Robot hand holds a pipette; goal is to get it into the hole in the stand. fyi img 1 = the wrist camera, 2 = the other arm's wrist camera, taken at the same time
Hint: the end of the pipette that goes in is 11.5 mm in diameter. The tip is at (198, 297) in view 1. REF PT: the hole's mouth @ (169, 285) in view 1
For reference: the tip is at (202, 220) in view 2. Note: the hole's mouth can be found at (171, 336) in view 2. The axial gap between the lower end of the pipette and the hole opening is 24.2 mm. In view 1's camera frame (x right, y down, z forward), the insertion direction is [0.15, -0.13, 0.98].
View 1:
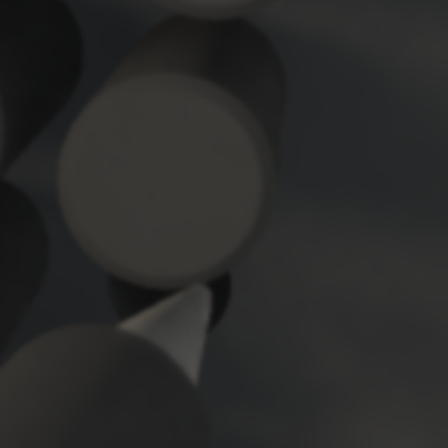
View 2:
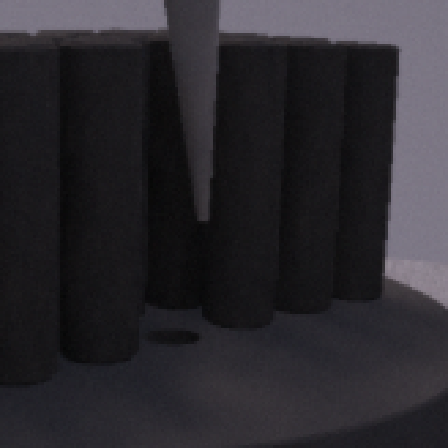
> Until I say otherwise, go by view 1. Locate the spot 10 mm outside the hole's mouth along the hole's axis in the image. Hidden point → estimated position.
(162, 306)

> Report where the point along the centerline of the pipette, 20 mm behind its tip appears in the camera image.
(161, 347)

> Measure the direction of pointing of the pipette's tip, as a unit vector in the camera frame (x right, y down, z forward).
[0.24, -0.12, 0.96]

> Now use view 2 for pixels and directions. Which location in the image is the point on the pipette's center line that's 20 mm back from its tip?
(198, 120)

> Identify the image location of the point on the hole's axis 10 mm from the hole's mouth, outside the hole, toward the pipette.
(173, 289)

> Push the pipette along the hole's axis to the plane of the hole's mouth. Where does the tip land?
(198, 336)

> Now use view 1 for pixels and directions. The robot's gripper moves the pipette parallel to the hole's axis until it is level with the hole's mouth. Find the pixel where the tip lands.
(211, 247)

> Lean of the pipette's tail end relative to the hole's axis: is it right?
no

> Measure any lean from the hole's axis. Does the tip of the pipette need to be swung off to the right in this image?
No.

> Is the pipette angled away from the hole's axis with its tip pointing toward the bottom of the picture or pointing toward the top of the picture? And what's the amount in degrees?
0°

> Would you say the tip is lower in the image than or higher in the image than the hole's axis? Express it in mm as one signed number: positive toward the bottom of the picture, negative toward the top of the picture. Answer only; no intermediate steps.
-3.9

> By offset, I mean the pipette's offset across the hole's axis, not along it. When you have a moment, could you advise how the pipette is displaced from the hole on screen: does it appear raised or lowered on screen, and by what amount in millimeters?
Raised, 3.9 mm
